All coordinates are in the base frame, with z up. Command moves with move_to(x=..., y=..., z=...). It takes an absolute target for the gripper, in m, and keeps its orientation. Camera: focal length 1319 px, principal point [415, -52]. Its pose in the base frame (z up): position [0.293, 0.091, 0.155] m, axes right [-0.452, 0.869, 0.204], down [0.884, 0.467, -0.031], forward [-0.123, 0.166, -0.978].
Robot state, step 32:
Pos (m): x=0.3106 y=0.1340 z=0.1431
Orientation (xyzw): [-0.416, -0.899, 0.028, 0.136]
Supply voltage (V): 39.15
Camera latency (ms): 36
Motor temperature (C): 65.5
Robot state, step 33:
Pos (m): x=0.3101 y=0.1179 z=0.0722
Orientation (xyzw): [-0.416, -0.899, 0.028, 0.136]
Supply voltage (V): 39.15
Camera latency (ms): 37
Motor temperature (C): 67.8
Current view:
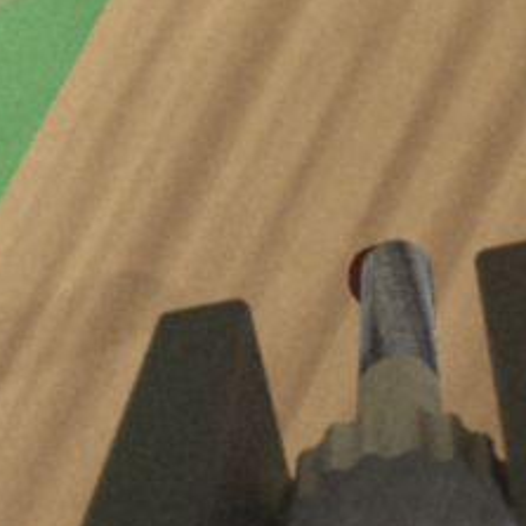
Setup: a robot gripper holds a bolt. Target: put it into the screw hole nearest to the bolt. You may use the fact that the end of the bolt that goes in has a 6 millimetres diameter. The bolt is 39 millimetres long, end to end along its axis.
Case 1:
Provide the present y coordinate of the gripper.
0.1179
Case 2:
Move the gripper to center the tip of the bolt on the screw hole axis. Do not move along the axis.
move_to(x=0.3128, y=0.1170, z=0.0720)
